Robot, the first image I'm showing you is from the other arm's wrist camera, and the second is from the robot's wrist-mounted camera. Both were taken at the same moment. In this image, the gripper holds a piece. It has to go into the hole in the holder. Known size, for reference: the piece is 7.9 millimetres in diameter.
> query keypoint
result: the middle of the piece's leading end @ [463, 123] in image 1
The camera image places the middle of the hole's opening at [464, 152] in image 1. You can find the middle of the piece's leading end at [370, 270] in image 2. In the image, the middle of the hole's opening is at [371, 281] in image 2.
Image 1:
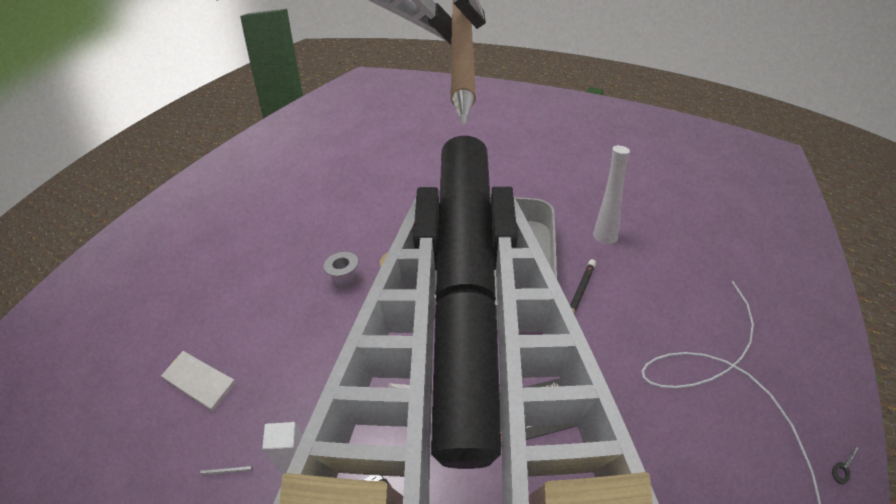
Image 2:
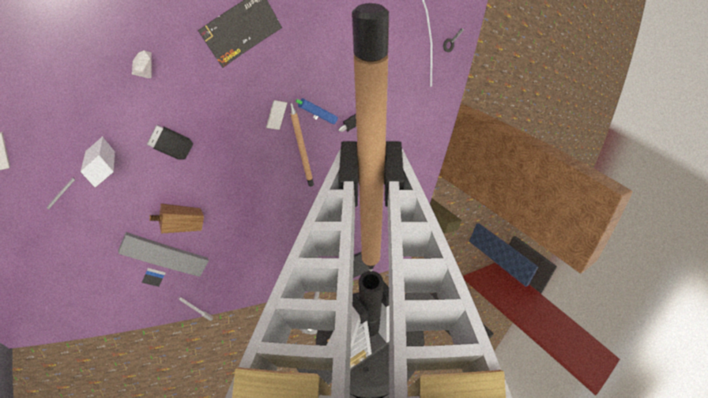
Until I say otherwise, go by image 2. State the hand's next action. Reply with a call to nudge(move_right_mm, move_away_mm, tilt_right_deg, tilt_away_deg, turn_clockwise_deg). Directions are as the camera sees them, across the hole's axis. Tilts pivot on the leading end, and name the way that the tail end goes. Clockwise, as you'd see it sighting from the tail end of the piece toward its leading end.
nudge(0.1, 0.1, 0, 0, 0)
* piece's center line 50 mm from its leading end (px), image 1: [462, 44]
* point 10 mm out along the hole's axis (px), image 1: [464, 129]
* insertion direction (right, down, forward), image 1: [-0.01, 0.82, -0.58]
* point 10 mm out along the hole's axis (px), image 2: [371, 272]
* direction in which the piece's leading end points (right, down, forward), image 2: [0.03, 0.59, 0.80]
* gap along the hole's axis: 12.7 mm
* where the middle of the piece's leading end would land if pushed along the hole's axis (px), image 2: [370, 281]
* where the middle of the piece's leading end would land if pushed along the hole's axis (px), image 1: [464, 152]
